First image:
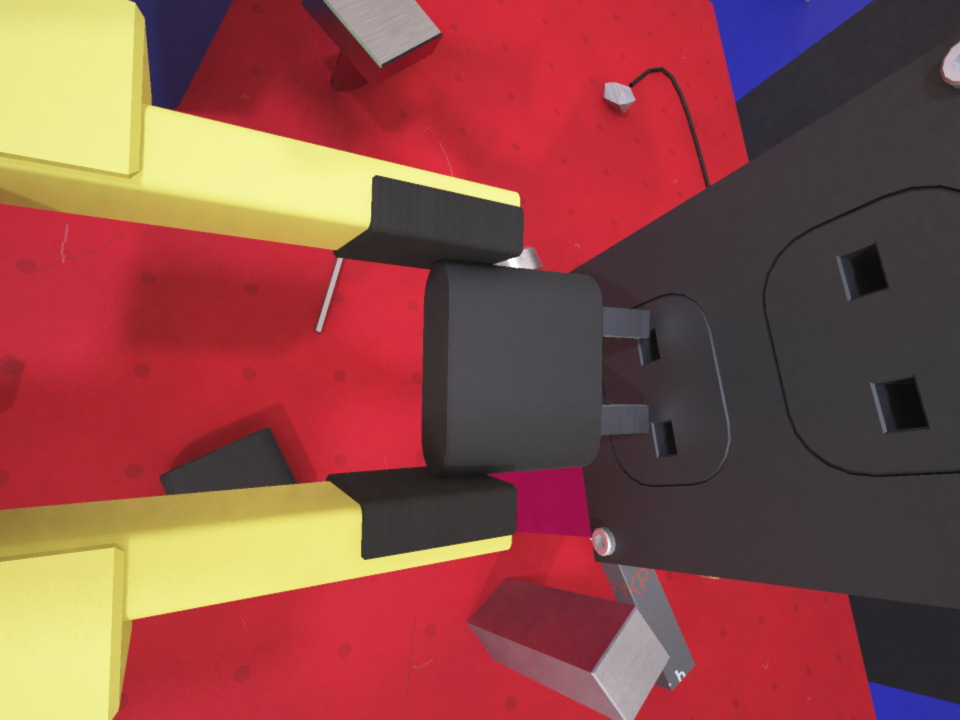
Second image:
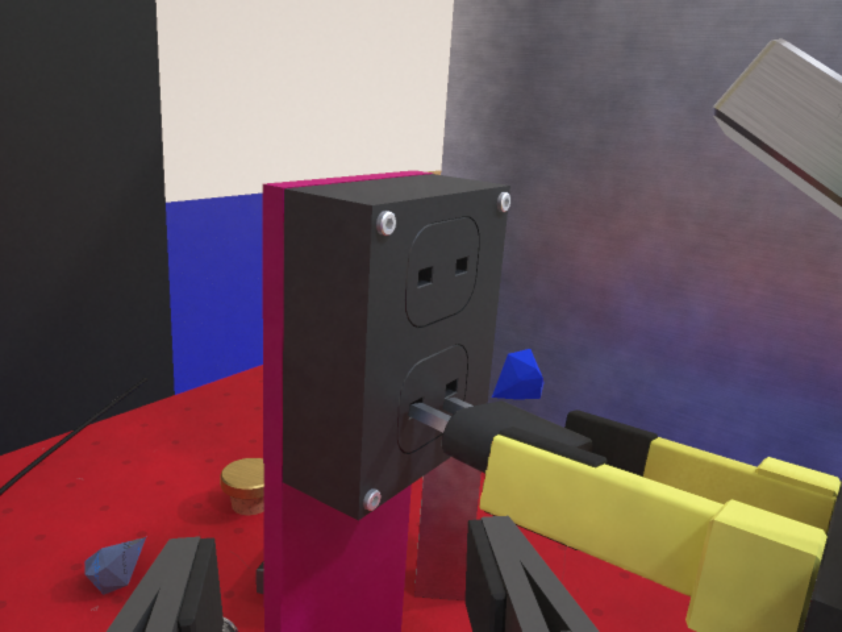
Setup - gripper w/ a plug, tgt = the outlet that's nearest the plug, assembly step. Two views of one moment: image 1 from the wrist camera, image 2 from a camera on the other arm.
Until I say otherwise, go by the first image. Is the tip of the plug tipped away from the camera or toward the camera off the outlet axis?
Toward
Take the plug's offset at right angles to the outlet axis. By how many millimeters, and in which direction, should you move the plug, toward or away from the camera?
1.7 mm toward the camera
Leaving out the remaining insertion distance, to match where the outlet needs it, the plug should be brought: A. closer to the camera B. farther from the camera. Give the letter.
A
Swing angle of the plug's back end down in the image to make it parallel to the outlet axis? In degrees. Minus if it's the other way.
0
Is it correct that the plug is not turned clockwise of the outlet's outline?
No
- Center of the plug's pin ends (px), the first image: (644, 371)
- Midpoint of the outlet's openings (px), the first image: (655, 391)
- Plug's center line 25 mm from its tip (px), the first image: (554, 370)
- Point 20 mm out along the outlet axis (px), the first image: (590, 391)
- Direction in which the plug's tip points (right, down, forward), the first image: [0.91, 0.02, 0.42]
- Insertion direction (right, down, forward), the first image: [0.87, 0.03, 0.49]
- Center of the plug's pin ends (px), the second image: (431, 405)
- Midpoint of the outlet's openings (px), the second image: (434, 397)
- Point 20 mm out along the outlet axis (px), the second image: (483, 415)
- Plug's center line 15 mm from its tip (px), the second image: (467, 422)
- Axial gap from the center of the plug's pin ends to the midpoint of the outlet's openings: 1.9 mm
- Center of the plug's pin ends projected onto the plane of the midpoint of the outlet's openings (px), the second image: (426, 403)
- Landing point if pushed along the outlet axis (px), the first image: (650, 371)
